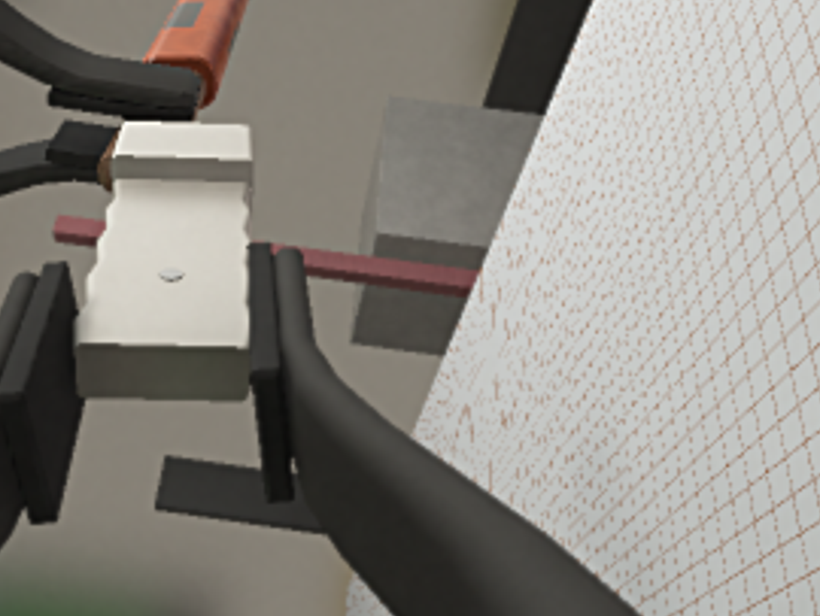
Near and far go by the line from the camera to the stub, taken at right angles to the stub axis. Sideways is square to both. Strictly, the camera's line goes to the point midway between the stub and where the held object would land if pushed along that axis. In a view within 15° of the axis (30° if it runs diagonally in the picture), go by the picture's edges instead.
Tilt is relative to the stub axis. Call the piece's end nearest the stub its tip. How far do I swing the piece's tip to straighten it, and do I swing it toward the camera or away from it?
3°, toward the camera
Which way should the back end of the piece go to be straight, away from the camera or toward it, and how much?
Away from the camera, 3 degrees.
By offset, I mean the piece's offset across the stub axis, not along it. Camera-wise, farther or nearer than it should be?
Nearer
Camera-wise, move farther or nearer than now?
Farther
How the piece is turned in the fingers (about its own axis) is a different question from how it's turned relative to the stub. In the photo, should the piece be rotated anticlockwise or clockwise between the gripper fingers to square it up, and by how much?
It should be rotated 8° anticlockwise between the fingers.
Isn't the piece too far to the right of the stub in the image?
Yes
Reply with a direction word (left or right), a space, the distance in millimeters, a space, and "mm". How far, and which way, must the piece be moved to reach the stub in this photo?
left 7 mm
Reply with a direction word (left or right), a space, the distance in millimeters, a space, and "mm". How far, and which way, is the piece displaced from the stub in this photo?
right 7 mm
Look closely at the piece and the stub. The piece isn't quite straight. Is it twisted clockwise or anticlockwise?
clockwise
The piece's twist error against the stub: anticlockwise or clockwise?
The twist error is clockwise.
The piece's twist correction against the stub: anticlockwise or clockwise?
The twist correction is anticlockwise.
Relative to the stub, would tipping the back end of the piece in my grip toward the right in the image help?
No
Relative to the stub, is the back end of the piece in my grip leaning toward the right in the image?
Yes
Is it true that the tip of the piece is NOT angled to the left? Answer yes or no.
no
